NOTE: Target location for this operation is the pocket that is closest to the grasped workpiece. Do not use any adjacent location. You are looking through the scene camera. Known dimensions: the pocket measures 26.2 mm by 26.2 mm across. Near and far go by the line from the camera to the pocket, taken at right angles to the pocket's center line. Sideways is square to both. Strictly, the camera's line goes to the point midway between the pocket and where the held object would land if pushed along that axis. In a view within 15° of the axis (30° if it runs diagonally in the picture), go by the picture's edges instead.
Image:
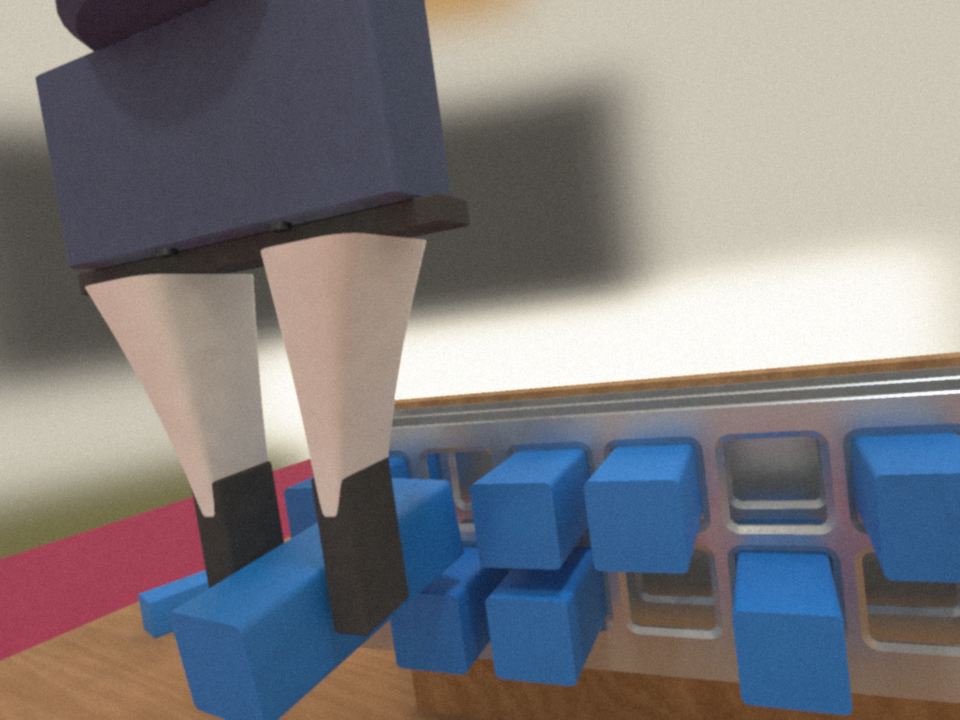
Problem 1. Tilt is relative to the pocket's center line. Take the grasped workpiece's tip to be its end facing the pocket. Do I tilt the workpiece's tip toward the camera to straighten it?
No.

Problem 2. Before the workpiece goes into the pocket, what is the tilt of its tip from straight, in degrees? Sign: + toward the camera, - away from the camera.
+10°

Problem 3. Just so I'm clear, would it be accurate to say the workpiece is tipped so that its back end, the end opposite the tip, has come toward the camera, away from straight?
No
